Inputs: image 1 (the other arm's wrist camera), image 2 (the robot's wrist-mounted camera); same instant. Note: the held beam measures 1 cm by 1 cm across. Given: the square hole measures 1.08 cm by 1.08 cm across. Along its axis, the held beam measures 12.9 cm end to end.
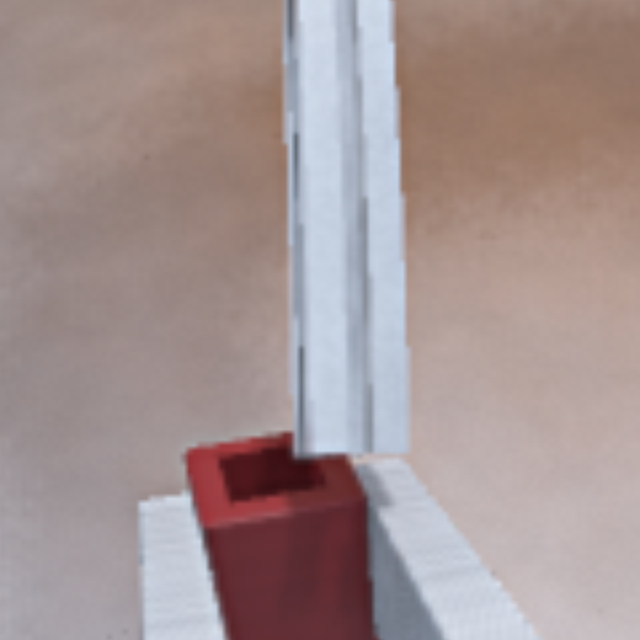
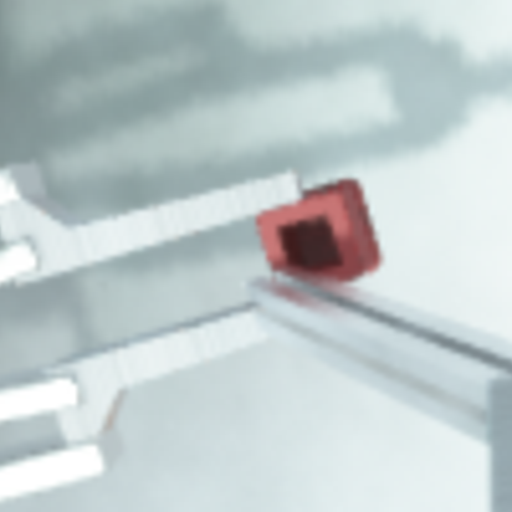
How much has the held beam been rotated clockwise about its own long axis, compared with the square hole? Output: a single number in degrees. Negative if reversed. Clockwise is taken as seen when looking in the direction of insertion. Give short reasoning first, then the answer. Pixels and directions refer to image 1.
Across its leading end, its midline runs from (301, 454) to (395, 453)
Matched to the square hole, that would run from (301, 454) to (396, 453)
So it's rolled about 2° counterclockwise
=> -2
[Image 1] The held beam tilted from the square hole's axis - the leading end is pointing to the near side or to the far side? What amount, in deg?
30° to the near side
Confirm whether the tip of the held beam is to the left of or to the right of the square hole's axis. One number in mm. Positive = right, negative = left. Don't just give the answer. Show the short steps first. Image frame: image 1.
Leading end at (349, 454), square hole at (271, 471)
Gap along the axis ≈ 5.2 mm
Pushed straight in, it lands at (352, 497)
Its miss has a component of 78.5 px right
Scale that way ≈ 9.29 px/mm
Offset = 78.5 / 9.29 = 8.4 mm
=> 8.4
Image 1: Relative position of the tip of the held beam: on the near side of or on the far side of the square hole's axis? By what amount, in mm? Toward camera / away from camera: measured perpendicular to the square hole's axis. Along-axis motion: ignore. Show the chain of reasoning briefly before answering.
Leading end at (349, 454), square hole at (271, 471)
Gap along the axis ≈ 5.2 mm
Pushed straight in, it lands at (352, 497)
Its miss has a component of 33.9 px to the near side
Scale that way ≈ 4.64 px/mm
Offset = 33.9 / 4.64 = 7.3 mm
=> 7.3 mm to the near side
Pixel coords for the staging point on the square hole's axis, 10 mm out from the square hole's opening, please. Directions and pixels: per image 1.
(262, 390)
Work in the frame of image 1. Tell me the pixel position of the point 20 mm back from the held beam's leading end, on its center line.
(345, 262)
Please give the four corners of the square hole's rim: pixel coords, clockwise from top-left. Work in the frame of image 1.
(216, 456), (309, 441), (328, 486), (229, 503)
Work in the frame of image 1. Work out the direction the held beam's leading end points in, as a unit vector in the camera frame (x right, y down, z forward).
[0.00, 0.99, -0.15]
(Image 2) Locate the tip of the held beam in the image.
(275, 296)
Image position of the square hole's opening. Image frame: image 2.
(309, 246)
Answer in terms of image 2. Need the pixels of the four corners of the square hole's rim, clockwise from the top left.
(275, 227), (327, 212), (343, 264), (291, 279)
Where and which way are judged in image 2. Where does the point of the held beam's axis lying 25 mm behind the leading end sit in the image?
(323, 317)
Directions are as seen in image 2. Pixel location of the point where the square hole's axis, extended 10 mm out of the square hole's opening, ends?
(301, 251)
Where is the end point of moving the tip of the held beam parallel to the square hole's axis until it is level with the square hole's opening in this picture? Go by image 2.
(279, 293)
